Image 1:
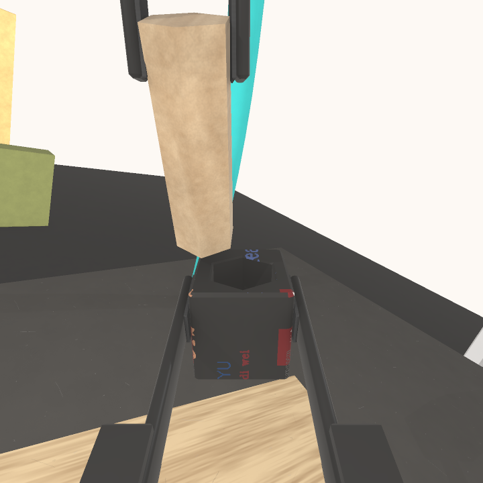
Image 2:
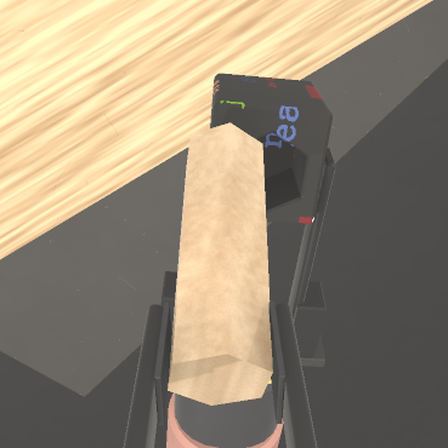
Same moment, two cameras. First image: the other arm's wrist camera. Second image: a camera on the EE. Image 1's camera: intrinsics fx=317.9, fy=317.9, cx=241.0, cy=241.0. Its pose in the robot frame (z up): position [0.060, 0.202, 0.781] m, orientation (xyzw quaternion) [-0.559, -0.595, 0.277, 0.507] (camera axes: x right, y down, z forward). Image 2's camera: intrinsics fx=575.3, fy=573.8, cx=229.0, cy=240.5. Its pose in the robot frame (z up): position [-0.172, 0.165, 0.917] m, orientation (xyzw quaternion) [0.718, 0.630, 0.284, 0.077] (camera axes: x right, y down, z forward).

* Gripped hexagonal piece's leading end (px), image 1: [205, 237]
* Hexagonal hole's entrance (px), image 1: [242, 270]
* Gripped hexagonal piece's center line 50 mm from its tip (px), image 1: [197, 144]
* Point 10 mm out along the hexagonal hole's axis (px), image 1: [242, 252]
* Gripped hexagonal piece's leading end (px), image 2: [223, 155]
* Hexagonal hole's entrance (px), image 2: [267, 174]
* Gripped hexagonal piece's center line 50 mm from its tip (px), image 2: [221, 259]
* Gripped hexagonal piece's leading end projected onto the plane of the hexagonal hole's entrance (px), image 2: [223, 143]
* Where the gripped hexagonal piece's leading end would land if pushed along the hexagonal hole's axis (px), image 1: [206, 260]
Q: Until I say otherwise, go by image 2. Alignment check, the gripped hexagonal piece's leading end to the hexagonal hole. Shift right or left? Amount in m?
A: Right, 0.016 m
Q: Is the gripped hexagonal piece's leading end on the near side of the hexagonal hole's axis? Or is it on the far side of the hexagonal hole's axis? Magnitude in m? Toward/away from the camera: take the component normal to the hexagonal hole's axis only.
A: Near side, 0.016 m
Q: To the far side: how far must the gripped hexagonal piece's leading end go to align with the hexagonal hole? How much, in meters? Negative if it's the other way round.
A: 0.016
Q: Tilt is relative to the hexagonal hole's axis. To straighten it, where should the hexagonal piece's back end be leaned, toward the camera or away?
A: It should be leaned toward the camera.
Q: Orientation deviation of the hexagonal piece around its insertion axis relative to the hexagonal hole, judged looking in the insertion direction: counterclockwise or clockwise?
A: clockwise
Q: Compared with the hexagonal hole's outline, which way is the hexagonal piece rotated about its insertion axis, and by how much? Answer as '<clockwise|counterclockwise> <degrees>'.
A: clockwise 3.4
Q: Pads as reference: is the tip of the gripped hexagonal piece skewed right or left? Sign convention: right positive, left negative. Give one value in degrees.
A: 1.4
